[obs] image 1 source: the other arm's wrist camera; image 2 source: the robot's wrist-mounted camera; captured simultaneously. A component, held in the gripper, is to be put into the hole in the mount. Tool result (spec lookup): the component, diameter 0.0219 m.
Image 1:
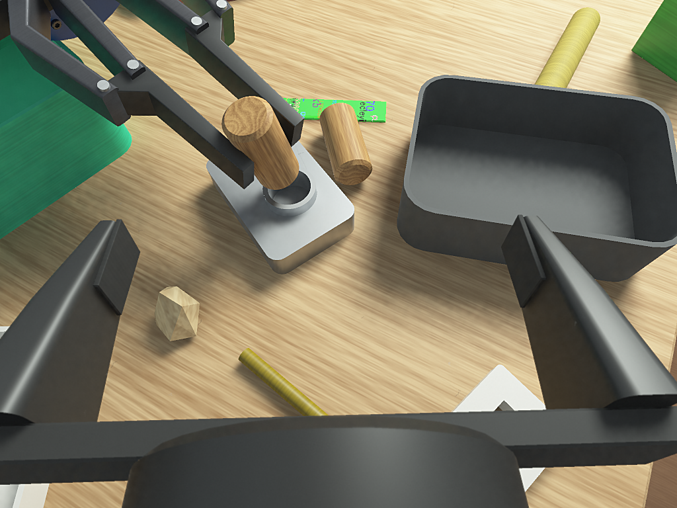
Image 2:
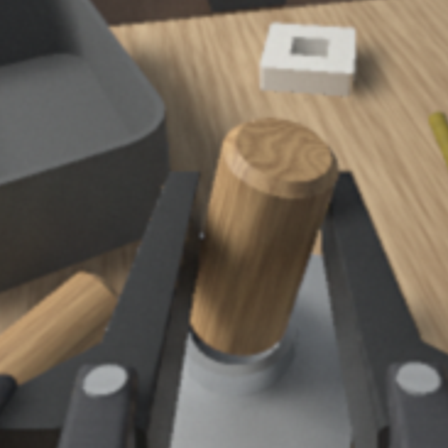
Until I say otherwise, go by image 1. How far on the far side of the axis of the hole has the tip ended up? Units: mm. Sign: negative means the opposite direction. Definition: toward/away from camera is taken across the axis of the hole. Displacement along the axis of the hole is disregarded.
+4.1
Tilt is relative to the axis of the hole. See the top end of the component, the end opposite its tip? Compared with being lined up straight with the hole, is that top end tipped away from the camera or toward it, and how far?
Toward the camera, 7 degrees.
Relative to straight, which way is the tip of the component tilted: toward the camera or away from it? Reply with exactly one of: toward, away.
away
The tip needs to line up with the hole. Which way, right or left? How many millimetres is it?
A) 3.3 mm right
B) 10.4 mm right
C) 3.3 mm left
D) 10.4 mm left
A
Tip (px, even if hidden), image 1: (278, 171)
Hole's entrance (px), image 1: (289, 186)
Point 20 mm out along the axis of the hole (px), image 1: (283, 161)
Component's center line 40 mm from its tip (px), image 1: (251, 125)
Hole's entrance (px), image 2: (237, 320)
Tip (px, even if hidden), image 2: (236, 315)
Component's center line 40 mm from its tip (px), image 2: (275, 175)
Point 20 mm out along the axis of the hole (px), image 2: (235, 258)
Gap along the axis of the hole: 8.4 mm
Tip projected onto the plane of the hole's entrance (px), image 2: (237, 341)
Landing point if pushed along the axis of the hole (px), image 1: (281, 181)
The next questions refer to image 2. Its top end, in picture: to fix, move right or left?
left
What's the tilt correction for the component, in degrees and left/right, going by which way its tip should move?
12° right
